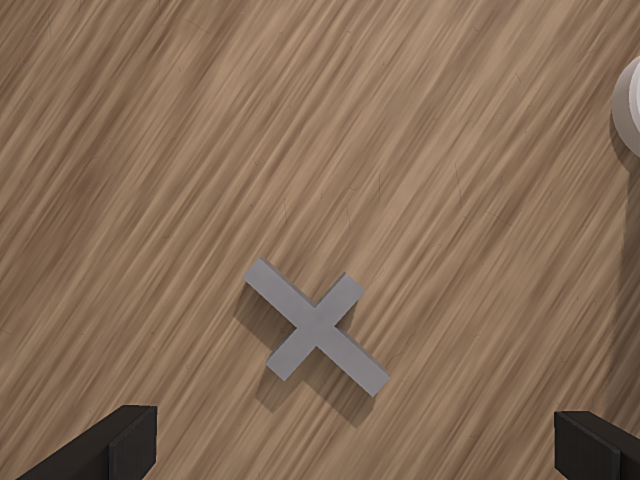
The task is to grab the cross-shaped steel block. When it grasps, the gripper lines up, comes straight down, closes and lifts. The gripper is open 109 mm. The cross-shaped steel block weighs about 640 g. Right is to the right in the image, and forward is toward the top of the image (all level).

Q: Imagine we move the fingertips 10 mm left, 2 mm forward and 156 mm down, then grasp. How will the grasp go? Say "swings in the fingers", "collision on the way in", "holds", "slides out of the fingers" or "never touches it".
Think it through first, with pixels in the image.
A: Open fingertips: [237, 326] and [404, 328]
Their height above the table: 29 mm
Way in: clear.
Between the pads: nothing. They close 2 mm short of it.
Answer: never touches it
